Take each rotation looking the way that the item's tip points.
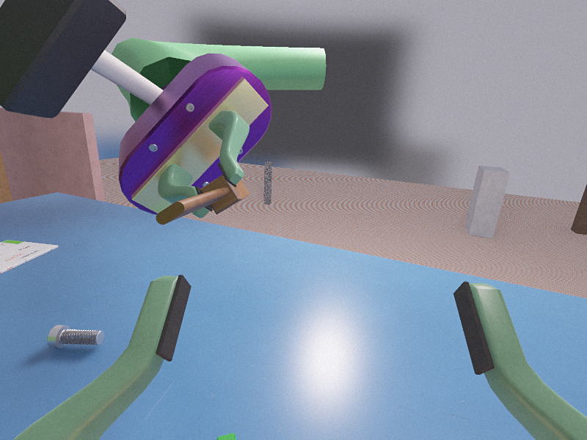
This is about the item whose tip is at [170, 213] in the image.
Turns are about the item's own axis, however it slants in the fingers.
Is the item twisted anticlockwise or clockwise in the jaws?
anticlockwise

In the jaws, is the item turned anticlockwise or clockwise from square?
anticlockwise
